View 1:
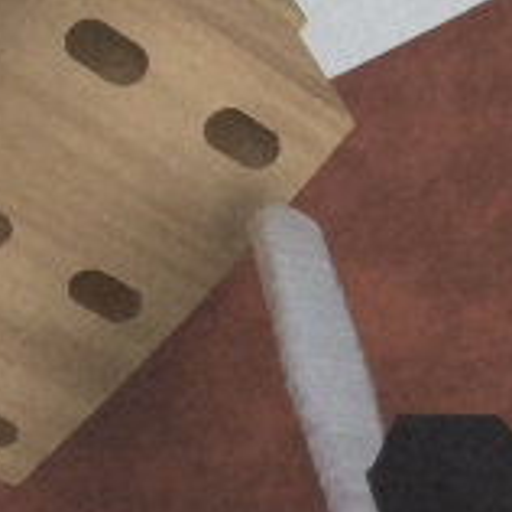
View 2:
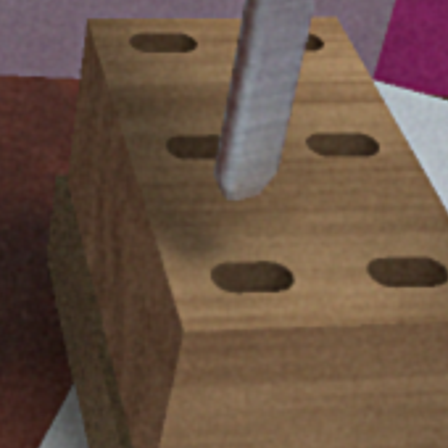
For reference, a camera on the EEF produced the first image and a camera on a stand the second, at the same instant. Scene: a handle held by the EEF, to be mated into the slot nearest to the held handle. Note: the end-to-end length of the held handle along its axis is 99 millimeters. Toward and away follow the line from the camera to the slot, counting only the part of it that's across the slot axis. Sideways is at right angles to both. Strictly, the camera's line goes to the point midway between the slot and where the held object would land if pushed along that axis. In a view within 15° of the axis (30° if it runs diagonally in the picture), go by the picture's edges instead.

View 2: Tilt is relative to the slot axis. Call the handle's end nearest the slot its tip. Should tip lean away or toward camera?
away

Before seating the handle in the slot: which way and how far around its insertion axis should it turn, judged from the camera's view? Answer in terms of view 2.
clockwise 19°

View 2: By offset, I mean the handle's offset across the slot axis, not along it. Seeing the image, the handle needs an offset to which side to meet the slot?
The right

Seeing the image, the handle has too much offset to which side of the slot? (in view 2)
The left

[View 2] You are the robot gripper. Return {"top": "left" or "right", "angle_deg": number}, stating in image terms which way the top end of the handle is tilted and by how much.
{"top": "left", "angle_deg": 2}

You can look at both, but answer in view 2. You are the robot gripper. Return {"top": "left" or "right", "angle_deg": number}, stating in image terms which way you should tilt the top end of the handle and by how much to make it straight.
{"top": "right", "angle_deg": 2}

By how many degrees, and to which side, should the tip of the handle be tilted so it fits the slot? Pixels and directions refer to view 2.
2° to the left
